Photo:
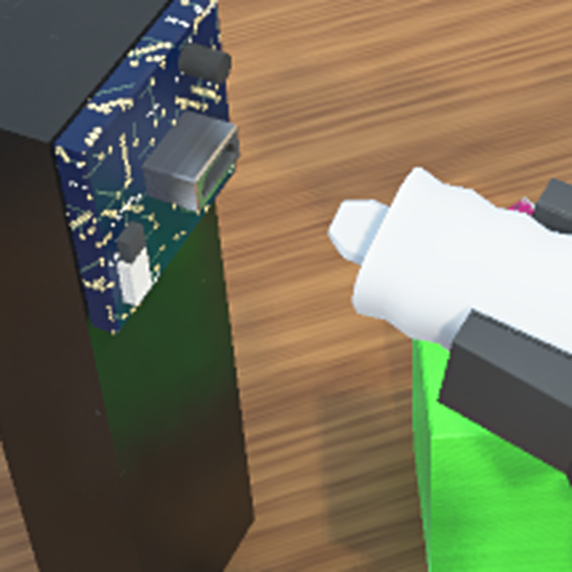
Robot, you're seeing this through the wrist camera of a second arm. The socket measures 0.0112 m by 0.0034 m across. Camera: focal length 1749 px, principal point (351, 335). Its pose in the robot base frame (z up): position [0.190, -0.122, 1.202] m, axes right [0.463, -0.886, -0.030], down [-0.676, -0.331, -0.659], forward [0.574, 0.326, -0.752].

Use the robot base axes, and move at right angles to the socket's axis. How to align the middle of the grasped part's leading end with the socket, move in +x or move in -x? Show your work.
Move down in the image ≈ -1.9 mm, along [-0.74, -0.03, -0.67]
Move away from the camera ≈ 18.6 mm, along [0.67, 0.03, -0.74]
x: -1.9 × -0.74 + 18.6 × 0.67 = 13.9 mm
Answer: +x

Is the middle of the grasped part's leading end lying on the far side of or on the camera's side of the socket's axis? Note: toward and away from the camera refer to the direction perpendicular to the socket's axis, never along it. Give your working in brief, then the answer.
Leading end at (336, 217), socket at (219, 168)
Gap along the axis ≈ 28.6 mm
Pushed straight in, it lands at (170, 165)
Its miss has a component of 47.4 px towards the camera
Scale that way ≈ 2.55 px/mm
Offset = 47.4 / 2.55 = 18.6 mm
Answer: camera's side

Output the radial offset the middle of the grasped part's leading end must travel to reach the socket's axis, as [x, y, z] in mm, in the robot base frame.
[13.8, 0.6, -12.6]

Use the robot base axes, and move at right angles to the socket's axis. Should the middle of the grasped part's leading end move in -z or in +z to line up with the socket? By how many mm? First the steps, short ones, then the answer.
Move down in the image ≈ -1.9 mm, along [-0.74, -0.03, -0.67]
Move away from the camera ≈ 18.6 mm, along [0.67, 0.03, -0.74]
z: -1.9 × -0.67 + 18.6 × -0.74 = -12.5 mm
Answer: -z, 12.5 mm

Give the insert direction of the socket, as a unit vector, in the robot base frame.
[-0.04, 1.00, 0.00]

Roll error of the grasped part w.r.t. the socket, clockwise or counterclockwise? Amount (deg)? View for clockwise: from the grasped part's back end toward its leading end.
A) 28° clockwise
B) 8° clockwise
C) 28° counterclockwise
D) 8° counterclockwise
C

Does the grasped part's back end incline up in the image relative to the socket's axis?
no

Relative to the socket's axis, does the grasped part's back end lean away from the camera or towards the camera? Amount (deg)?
away, 6°
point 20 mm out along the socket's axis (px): (328, 202)
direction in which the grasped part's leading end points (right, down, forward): [-0.89, -0.41, 0.19]
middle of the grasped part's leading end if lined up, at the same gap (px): (376, 217)
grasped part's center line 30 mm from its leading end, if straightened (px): (523, 275)
